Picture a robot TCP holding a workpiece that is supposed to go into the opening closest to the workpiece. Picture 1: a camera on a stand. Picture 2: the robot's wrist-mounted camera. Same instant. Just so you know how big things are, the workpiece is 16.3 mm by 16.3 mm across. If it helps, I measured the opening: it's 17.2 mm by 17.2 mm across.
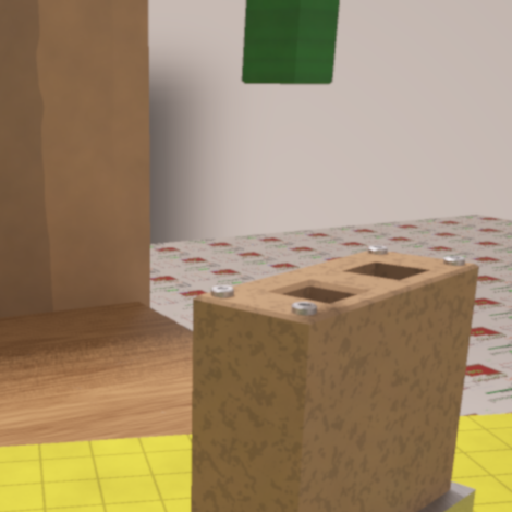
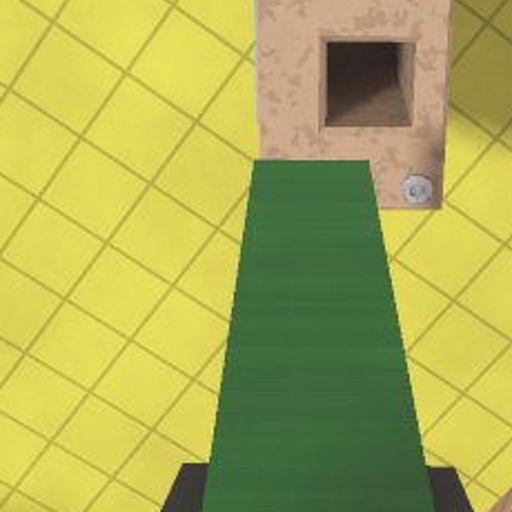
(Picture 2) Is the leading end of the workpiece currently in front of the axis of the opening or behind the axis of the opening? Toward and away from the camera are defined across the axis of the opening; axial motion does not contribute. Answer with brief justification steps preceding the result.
Picture 2: tip at (311, 211), opening at (370, 86)
Picture 1: tip at (286, 84), opening at (318, 291)
Let g be the gap along the axis, d the offset away from picture 2's camera, and s the offset to the right in picture 2
s ≈ -10.9 mm
In picture 2 it looks 16.5 mm out along the axis: 0.28 g + 0.96 d + 0.1 s = 16.5
In picture 1 it looks 51.7 mm out along the axis: 0.97 g - 0.2 d - 0.11 s = 51.7
Solving: g = 52.7 mm, d = 3.0 mm
So: Behind
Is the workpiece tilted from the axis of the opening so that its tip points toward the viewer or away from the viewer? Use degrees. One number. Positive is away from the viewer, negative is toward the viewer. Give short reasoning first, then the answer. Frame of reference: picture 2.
If it were straight, the workpiece would be seen about 23° from end-on
It's seen about 22° from end-on
Its rear end leans 23 - 22 = 1° toward the viewer, so its tip points away from the viewer
So: 1
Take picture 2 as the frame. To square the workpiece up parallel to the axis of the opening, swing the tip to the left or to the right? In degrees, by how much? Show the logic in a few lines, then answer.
Tip at (311, 211)
50 mm back along its center line: (314, 402)
If it were straight, that would be at (303, 410)
The difference has a component of 11.0 px to the right
At about 10.2 px/mm, that's 11.0 / 10.2 = 1.1 mm
Its rear end leans asin(1.1 / 50) = 1° that way, so its tip points to the left
So: Right, 1°
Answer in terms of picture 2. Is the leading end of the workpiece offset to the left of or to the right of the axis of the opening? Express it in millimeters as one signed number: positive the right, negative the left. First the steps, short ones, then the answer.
Tip at (311, 211), opening at (370, 86)
Gap along the axis ≈ 52.5 mm
Pushed straight in, it lands at (314, 106)
Its miss has a component of 56.5 px to the left
Scale that way ≈ 5.16 px/mm
Offset = 56.5 / 5.16 = 10.9 mm
So: -10.9
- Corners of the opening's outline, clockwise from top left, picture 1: (273, 291), (310, 281), (364, 290), (327, 302)
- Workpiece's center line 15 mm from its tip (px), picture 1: (291, 19)
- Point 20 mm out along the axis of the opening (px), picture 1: (323, 215)
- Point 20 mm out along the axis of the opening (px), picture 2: (375, 118)
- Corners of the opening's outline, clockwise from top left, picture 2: (326, 42), (416, 43), (412, 129), (325, 128)
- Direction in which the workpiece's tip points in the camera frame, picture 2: [-0.01, -0.35, 0.94]
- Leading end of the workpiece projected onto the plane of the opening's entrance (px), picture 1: (277, 287)
